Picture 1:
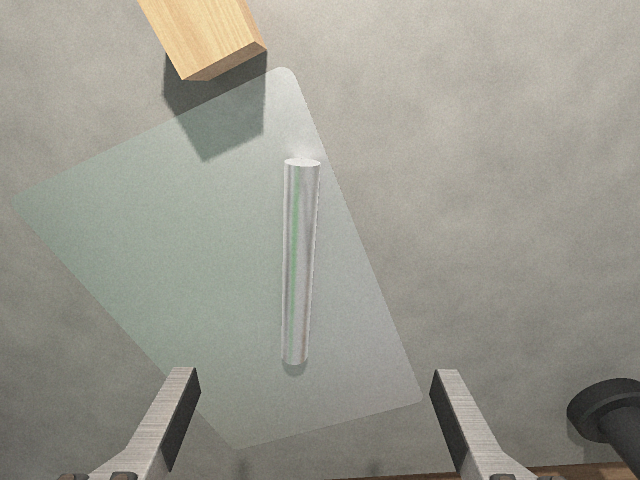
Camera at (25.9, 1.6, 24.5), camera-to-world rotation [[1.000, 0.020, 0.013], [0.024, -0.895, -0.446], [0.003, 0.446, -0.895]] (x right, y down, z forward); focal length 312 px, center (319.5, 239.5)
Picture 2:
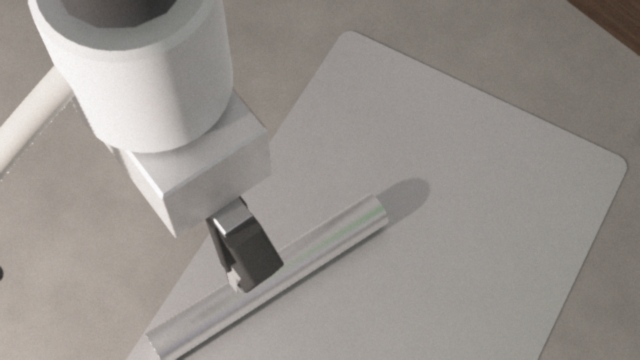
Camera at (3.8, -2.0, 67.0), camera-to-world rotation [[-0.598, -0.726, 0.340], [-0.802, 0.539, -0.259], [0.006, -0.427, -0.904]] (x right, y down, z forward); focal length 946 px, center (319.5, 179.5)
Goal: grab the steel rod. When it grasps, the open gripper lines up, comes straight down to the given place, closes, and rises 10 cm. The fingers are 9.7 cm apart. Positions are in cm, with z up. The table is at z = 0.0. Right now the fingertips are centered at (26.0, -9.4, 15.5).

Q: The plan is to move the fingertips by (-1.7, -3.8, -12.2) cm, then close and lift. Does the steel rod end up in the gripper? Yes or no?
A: No

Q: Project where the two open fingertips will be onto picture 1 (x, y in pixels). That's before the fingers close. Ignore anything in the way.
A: (235, 285) and (354, 286)

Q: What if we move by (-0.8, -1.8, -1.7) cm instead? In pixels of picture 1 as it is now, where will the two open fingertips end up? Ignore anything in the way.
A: (198, 375) and (396, 376)

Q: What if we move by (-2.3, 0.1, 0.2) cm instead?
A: (140, 382) and (378, 384)

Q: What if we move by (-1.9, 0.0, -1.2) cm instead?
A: (165, 356) and (381, 358)

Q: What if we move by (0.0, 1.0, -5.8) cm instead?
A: (231, 280) and (401, 282)

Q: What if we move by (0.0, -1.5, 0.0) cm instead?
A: (203, 403) and (425, 405)

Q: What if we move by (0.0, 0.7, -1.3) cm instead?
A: (206, 344) and (424, 346)

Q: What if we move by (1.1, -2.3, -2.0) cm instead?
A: (241, 378) and (432, 379)

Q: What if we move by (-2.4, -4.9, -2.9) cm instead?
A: (185, 395) and (356, 396)
